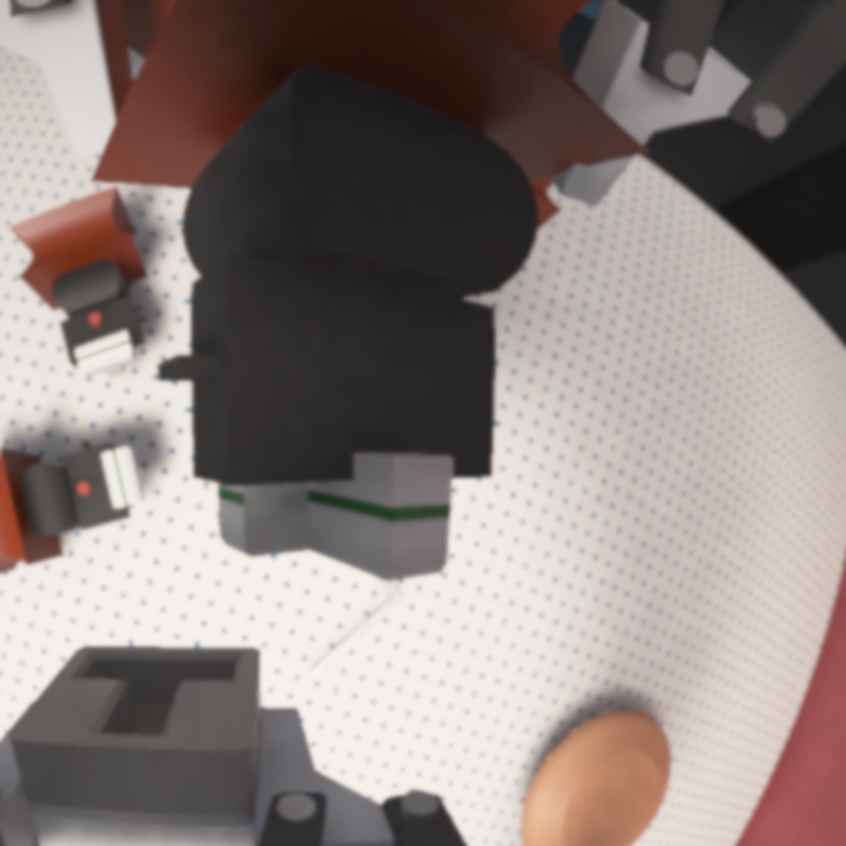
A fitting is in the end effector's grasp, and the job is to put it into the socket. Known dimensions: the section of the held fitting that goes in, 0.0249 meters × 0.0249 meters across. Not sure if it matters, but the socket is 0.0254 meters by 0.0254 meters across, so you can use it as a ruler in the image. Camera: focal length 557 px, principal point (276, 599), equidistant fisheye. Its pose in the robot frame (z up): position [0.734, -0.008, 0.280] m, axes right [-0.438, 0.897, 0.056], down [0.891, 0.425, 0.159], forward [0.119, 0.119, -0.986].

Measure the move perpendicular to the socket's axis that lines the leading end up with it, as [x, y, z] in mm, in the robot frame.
[11.4, -25.9, -10.2]

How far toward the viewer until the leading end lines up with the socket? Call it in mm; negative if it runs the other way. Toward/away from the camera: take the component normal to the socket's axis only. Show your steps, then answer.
Leading end at (352, 554), socket at (147, 687)
Gap along the axis ≈ 22.3 mm
Pushed straight in, it lands at (345, 716)
Its miss has a component of 35.8 px toward the viewer
Scale that way ≈ 3.32 px/mm
Offset = 35.8 / 3.32 = 10.8 mm
Answer: -10.8

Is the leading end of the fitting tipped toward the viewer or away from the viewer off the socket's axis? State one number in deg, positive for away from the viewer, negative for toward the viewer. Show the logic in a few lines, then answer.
Leading end at (352, 554)
50 mm back along its center line: (351, 157)
If it were straight, that would be at (350, 157)
The difference has a component of 0.1 px toward the viewer
At about 3.78 px/mm, that's 0.1 / 3.78 = 0.0 mm
Its rear end leans asin(0.0 / 50) = 0° that way
Answer: 0

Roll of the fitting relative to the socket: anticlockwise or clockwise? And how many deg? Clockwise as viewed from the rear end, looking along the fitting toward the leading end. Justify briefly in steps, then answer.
Across its leading end, its midline runs from (264, 565) to (425, 545)
Matched to the socket, that would run from (254, 554) to (445, 555)
So it's rolled about 27° anticlockwise
Answer: anticlockwise, 27 deg

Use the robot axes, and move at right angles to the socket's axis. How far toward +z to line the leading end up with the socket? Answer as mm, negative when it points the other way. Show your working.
Move to the right ≈ -28.0 mm, along [-0.45, 0.89, -0.02]
Move away from the viewer ≈ 10.8 mm, along [-0.12, -0.08, -0.99]
z: -28.0 × -0.02 + 10.8 × -0.99 = -10.1 mm
Answer: -10.1

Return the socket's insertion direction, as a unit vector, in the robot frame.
[0.88, 0.45, -0.15]

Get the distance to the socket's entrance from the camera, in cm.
8.5 cm

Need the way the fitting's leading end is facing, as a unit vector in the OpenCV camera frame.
[0.00, 0.95, 0.30]
